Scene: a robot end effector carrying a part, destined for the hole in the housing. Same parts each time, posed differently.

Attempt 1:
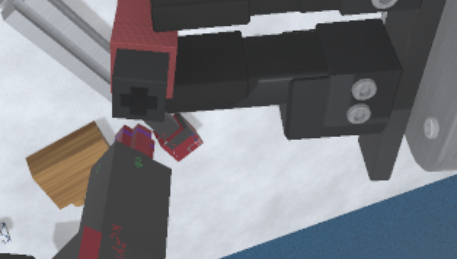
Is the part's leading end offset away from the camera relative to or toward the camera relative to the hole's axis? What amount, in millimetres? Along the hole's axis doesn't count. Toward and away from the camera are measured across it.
Away, 2.2 mm

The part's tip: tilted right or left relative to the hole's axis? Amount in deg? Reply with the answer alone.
0°

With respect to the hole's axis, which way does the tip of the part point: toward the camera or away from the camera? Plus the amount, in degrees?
Away, 2°
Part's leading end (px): (135, 136)
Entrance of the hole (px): (138, 101)
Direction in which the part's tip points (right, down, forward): [0.06, -0.76, 0.65]
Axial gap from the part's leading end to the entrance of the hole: 8.5 mm

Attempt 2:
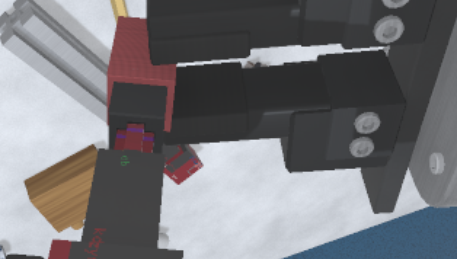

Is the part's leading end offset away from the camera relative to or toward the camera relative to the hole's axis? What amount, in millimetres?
0.0 mm

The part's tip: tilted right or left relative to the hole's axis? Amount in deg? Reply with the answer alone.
0°

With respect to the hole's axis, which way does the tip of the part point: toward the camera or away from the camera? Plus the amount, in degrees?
0°
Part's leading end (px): (135, 137)
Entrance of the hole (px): (135, 136)
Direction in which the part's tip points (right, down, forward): [0.06, -0.76, 0.65]
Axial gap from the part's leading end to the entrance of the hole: 0.2 mm

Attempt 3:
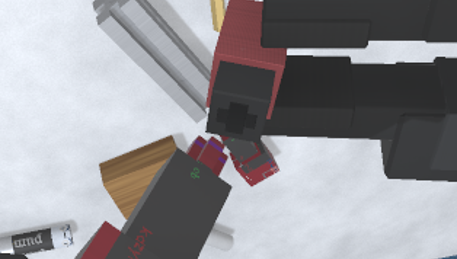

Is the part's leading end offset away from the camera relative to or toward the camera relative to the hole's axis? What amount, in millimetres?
Away, 6.0 mm

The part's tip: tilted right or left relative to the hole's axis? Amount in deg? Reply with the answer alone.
Right, 11°
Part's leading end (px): (210, 149)
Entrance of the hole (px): (236, 118)
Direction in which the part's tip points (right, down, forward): [0.40, -0.69, 0.60]
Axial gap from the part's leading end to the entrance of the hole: 4.3 mm

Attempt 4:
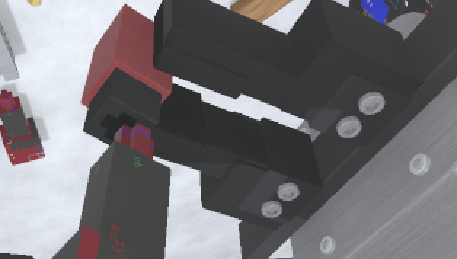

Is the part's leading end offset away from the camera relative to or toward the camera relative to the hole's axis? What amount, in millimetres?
Away, 1.4 mm

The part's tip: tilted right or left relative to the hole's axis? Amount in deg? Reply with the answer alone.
0°

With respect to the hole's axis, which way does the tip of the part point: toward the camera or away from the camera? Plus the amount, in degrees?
Toward, 2°
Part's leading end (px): (134, 136)
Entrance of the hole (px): (120, 128)
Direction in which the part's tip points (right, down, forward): [0.06, -0.76, 0.65]
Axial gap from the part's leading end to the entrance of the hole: 0.3 mm

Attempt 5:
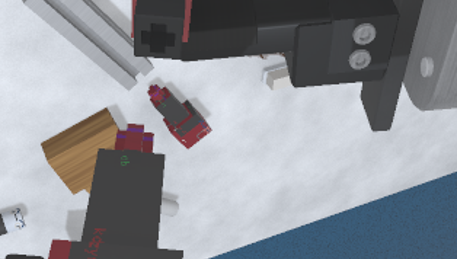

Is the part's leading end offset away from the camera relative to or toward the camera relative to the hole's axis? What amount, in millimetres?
Away, 4.4 mm

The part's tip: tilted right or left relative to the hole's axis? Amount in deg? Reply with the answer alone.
0°

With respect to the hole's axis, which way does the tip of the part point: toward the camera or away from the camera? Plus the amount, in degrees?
0°
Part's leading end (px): (135, 137)
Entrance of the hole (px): (158, 38)
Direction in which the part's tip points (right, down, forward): [0.06, -0.76, 0.65]
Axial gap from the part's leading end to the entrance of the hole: 29.5 mm

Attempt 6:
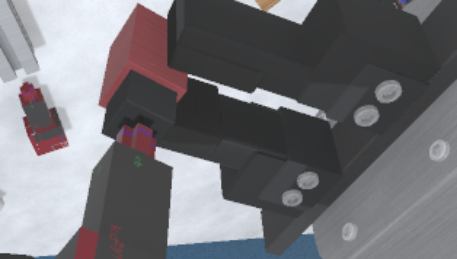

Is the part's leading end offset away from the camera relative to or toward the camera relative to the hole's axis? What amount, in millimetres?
0.0 mm

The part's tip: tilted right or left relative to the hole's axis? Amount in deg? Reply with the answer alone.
0°

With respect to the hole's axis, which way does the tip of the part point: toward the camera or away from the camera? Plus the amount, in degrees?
0°
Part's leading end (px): (136, 136)
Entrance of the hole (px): (137, 129)
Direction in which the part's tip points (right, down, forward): [0.07, -0.76, 0.65]
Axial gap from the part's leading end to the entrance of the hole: 2.2 mm

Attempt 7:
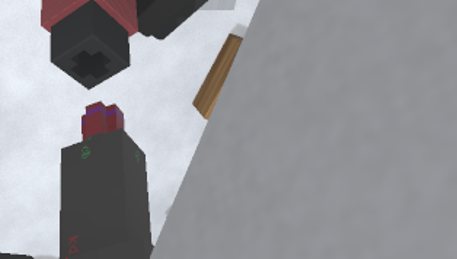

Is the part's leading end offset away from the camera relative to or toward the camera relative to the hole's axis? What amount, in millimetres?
Away, 2.5 mm

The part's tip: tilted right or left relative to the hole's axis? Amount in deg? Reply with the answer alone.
0°

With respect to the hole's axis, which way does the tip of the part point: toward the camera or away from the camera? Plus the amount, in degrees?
0°
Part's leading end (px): (102, 113)
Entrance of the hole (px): (90, 65)
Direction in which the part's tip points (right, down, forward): [-0.07, -0.86, 0.50]
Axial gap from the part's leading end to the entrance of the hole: 10.5 mm

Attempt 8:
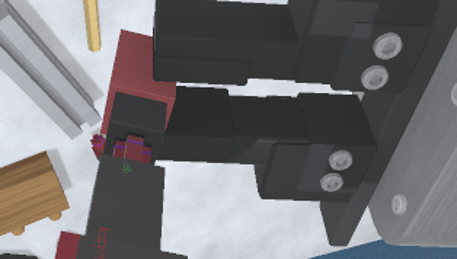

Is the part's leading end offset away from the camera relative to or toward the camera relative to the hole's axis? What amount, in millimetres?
0.0 mm

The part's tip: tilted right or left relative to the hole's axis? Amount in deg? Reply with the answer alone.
0°

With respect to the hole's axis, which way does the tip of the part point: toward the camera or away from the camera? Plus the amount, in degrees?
Away, 3°
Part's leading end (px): (132, 149)
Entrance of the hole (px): (132, 146)
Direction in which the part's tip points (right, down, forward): [0.04, -0.69, 0.72]
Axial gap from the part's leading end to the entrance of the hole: 1.0 mm
